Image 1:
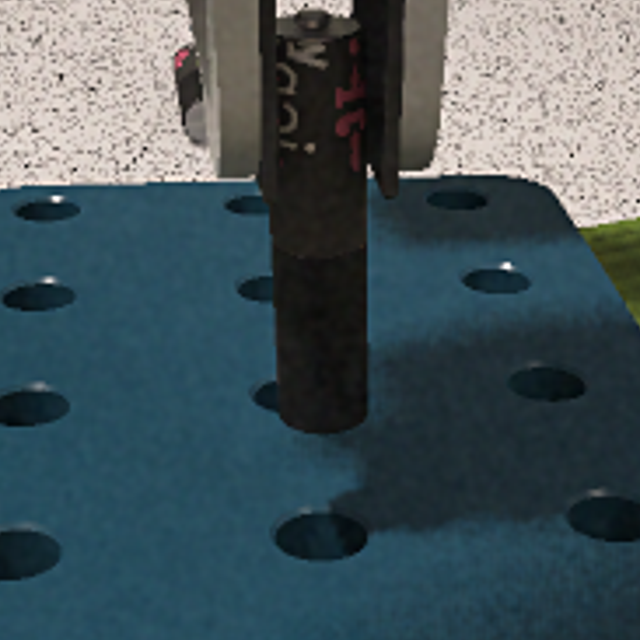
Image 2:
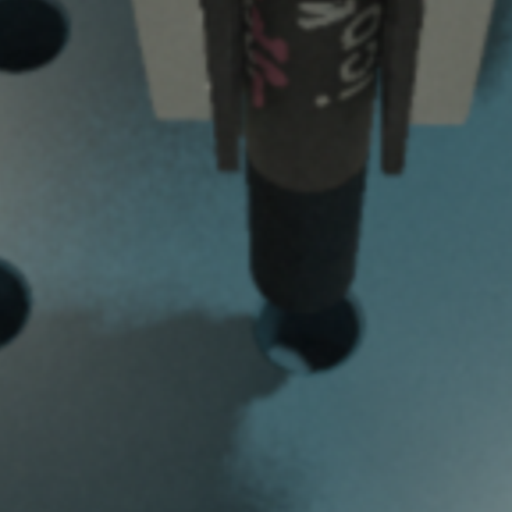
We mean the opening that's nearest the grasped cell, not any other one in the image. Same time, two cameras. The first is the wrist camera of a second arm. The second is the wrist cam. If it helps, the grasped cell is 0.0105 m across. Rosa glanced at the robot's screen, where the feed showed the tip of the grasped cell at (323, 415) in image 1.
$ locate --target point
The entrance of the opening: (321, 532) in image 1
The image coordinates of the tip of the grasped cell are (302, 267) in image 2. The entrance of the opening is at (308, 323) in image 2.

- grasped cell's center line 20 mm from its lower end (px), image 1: (319, 252)
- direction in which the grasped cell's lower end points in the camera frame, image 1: [-0.02, 0.82, 0.57]
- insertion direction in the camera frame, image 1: [-0.04, 0.82, 0.57]
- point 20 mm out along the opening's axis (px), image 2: (309, 225)
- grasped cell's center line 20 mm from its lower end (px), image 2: (307, 147)
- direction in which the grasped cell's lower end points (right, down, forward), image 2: [-0.04, 0.31, 0.95]
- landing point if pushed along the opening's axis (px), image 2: (302, 337)
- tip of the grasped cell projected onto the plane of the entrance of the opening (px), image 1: (324, 524)

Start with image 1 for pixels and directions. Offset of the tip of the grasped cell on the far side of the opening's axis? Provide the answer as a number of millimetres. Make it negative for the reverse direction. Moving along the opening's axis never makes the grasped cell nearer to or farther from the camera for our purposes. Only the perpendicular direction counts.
2

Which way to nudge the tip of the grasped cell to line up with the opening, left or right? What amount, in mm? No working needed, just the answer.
0 mm

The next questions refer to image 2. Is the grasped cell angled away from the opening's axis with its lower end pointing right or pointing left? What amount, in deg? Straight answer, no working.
1 degree left
